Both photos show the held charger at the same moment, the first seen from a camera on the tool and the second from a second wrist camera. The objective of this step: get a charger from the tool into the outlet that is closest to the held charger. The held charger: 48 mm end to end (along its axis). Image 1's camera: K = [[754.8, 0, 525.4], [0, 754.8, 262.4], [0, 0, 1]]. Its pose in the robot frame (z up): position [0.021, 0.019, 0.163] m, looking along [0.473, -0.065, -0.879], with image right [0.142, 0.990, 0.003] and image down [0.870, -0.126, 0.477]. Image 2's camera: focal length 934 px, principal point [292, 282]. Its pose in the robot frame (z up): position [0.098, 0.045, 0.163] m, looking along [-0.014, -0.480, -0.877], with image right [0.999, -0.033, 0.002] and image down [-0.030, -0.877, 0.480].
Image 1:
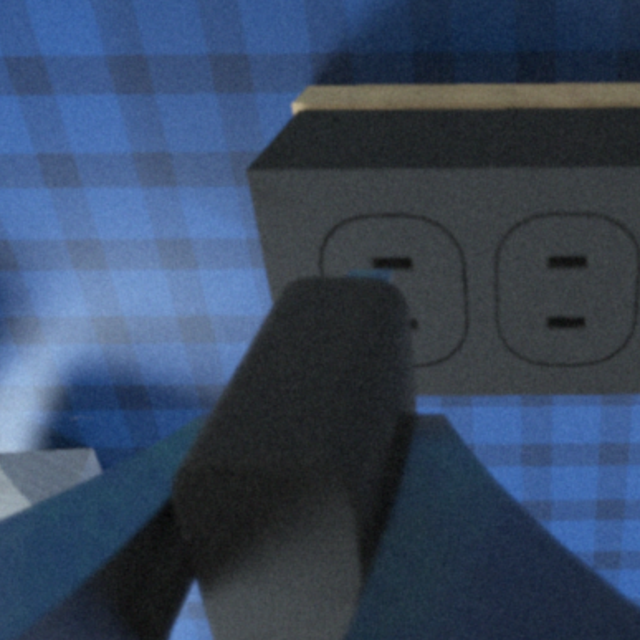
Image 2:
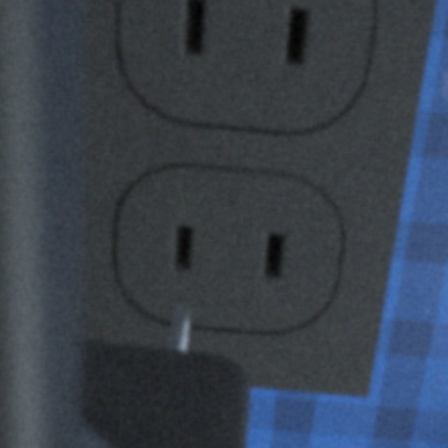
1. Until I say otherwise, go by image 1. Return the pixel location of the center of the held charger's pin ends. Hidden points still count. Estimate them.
[375, 311]
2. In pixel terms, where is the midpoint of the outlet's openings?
[395, 294]
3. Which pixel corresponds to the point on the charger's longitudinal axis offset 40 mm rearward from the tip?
[304, 520]
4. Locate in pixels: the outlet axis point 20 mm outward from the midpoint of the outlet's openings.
[376, 360]
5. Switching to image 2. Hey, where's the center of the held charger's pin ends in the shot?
[127, 320]
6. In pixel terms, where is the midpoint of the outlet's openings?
[228, 253]
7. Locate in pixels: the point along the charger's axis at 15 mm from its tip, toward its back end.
[103, 396]
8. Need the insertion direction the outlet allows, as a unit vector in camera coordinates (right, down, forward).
[0.00, -0.48, 0.88]
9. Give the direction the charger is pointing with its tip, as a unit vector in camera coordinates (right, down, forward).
[0.01, -0.48, 0.87]
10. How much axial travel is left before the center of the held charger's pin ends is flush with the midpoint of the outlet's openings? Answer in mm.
22.4 mm
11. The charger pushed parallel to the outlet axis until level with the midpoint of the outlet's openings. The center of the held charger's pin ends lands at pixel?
[152, 237]
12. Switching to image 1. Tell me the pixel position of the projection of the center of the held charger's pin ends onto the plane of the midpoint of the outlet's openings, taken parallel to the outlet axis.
[398, 242]
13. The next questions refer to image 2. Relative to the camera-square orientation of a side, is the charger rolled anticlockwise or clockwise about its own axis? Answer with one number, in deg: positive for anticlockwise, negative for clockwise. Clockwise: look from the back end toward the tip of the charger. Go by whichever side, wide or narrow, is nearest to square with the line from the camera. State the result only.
+12.8
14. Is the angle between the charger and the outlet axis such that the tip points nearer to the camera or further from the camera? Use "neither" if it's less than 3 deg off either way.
neither
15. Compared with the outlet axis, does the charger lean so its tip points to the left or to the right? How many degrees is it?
right, 0.6 deg
